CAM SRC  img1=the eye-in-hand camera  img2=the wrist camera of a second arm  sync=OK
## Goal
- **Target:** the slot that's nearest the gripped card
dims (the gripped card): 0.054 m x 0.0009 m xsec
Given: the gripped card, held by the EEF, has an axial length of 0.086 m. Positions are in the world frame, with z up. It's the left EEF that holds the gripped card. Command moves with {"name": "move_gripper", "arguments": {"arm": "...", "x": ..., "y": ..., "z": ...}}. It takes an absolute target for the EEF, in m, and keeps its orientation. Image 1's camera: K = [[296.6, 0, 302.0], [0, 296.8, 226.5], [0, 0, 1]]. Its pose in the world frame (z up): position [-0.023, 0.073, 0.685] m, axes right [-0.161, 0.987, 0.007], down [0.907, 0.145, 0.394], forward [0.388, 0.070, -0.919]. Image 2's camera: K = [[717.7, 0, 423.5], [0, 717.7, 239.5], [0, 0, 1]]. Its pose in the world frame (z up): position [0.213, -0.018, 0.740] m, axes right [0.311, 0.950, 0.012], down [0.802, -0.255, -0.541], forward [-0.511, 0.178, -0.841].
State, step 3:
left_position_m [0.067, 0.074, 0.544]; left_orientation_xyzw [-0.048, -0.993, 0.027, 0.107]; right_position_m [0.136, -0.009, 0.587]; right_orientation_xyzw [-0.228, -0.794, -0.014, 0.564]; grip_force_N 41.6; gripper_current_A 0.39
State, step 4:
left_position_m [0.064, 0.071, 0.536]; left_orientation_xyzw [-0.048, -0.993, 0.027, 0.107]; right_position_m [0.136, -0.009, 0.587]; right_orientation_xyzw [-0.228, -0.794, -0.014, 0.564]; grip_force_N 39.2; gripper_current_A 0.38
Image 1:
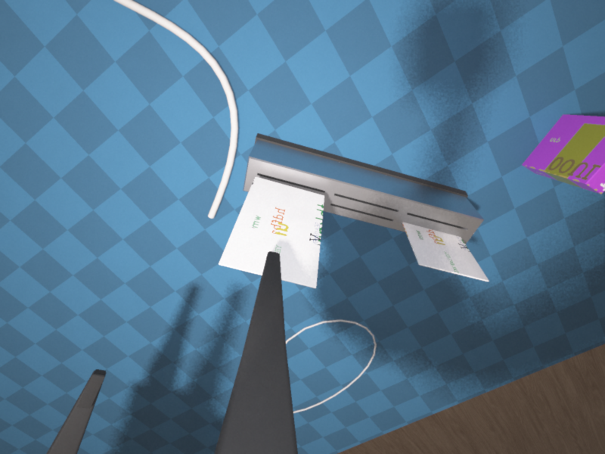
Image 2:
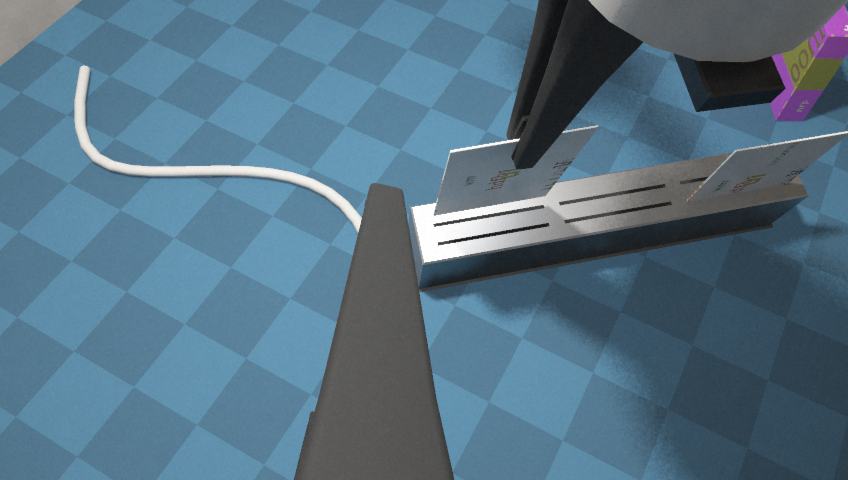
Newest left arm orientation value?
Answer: [-0.048, -0.993, 0.027, 0.107]
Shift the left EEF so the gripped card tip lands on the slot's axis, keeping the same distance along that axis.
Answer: {"name": "move_gripper", "arguments": {"arm": "left", "x": 0.066, "y": 0.072, "z": 0.536}}
